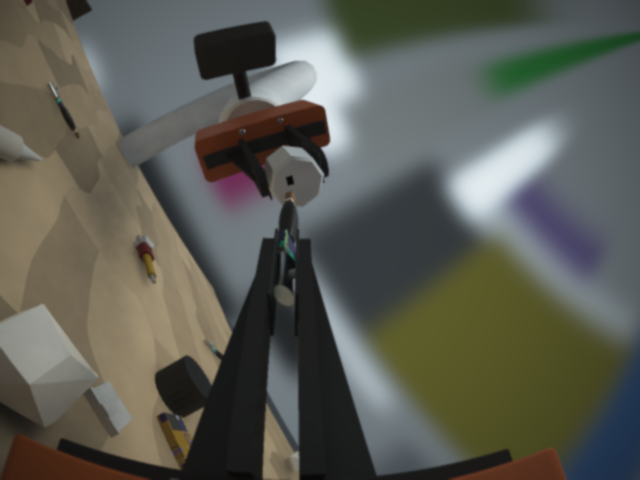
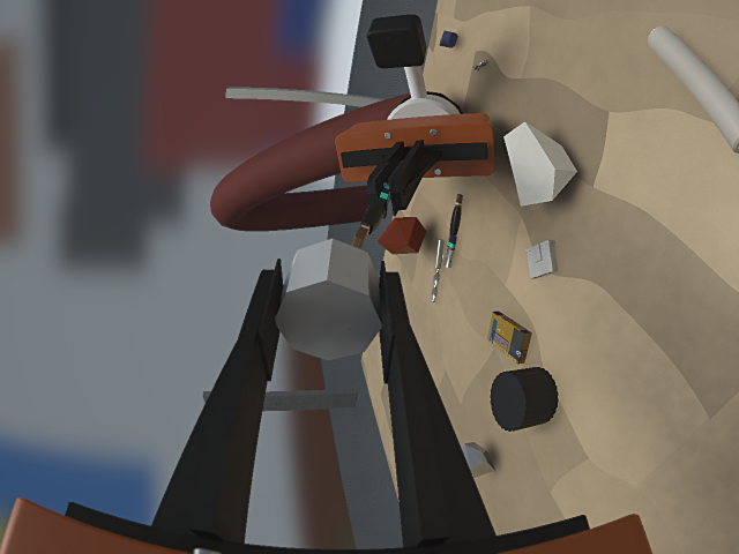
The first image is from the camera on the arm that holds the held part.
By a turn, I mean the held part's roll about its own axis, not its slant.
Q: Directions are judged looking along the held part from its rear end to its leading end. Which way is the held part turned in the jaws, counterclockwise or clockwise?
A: counterclockwise
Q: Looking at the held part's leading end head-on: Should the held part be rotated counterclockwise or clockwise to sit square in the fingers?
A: counterclockwise
